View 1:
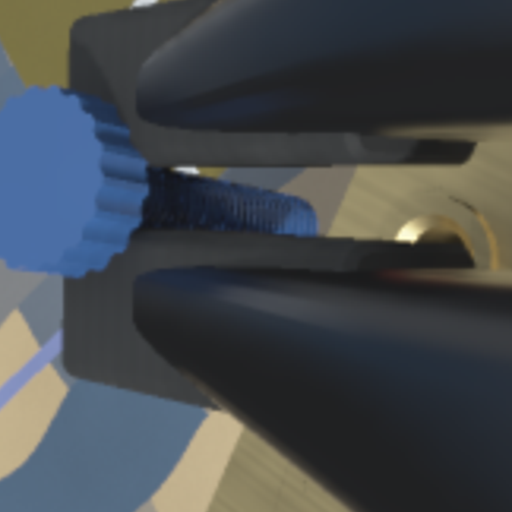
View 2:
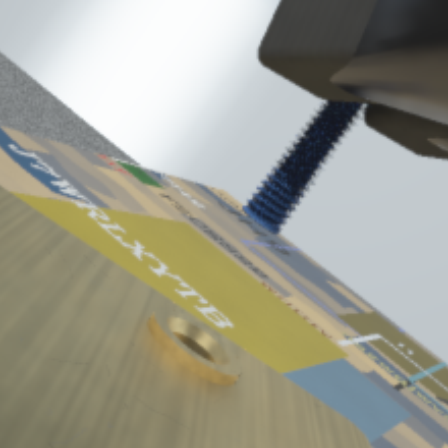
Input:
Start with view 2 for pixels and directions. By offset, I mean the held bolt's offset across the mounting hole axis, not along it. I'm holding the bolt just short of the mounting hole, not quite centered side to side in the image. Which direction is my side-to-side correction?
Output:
Rightward.
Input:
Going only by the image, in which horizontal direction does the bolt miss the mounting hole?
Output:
Leftward
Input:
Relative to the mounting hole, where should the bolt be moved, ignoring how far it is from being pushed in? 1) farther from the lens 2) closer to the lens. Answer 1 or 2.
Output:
2
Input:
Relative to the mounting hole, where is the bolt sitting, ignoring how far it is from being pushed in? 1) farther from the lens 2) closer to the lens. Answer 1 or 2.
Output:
1
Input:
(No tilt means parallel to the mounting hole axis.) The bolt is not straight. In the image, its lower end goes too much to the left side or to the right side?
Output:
left
